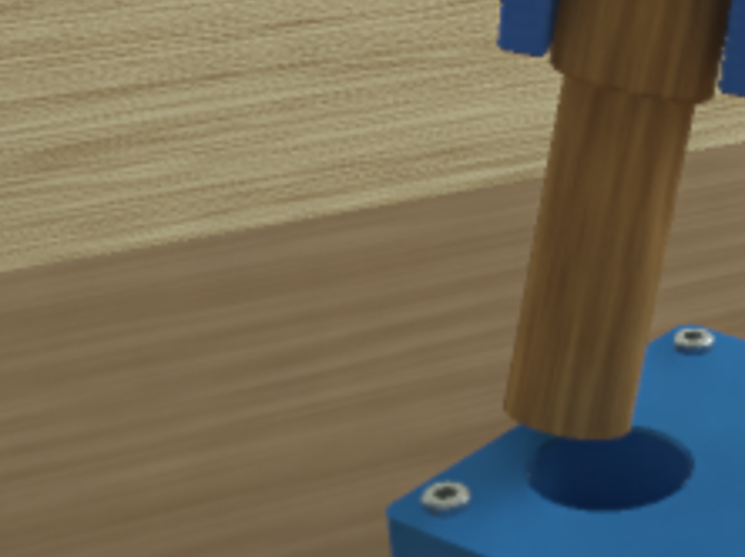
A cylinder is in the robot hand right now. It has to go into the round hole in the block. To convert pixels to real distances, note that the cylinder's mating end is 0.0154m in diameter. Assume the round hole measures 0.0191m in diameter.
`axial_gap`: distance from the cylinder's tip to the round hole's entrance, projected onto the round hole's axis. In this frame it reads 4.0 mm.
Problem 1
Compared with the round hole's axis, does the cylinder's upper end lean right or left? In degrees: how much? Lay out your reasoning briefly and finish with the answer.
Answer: Tip at (567, 416)
30 mm back along its center line: (613, 177)
If it were straight, that would be at (554, 186)
The difference has a component of 59.3 px right
At about 8.82 px/mm, that's 59.3 / 8.82 = 6.7 mm
Its upper end leans asin(6.7 / 30) = 13° that way, so its tip points left
Answer: right, 13 deg
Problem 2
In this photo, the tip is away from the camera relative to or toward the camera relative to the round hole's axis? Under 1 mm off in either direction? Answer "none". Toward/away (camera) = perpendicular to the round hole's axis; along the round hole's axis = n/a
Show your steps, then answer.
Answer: Tip at (567, 416), round hole at (610, 466)
Gap along the axis ≈ 4.0 mm
Pushed straight in, it lands at (568, 445)
Its miss has a component of 23.6 px away from the camera
Scale that way ≈ 4.22 px/mm
Offset = 23.6 / 4.22 = 5.6 mm
Answer: away
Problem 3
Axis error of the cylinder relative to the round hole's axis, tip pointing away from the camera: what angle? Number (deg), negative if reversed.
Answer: -11
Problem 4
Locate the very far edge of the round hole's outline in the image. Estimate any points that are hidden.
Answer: (607, 427)
